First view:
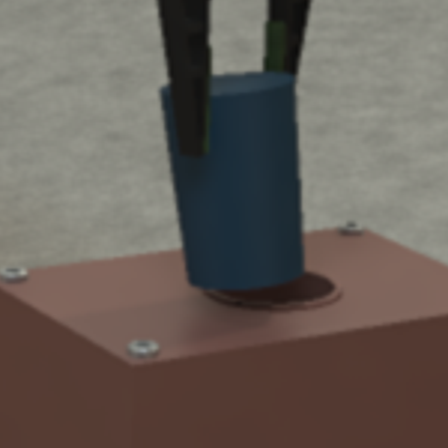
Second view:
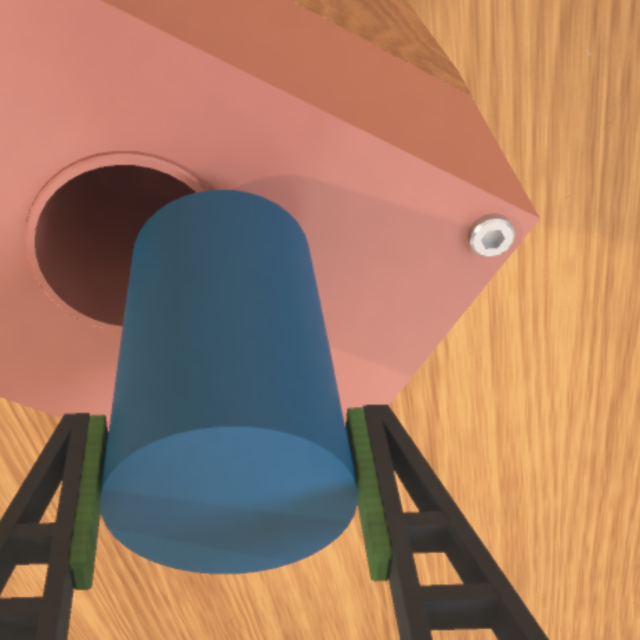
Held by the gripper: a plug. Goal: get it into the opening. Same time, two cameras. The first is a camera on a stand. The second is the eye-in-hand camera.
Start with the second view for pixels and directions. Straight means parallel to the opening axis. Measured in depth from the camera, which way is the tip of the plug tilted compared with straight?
Toward the camera

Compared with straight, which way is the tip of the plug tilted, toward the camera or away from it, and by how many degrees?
Toward the camera, 8°

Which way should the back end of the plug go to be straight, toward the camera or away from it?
Toward the camera, by 8°.

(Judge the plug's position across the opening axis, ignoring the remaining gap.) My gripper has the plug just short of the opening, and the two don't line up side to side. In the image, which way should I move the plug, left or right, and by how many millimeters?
Left, 14.0 mm

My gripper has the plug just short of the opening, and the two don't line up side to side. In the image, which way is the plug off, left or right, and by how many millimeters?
Right, 14.0 mm

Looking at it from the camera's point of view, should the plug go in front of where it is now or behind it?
behind

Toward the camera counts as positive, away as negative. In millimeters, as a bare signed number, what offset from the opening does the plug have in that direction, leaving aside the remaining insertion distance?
2.6

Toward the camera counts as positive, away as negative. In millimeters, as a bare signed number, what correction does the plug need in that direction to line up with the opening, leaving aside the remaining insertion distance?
-2.6
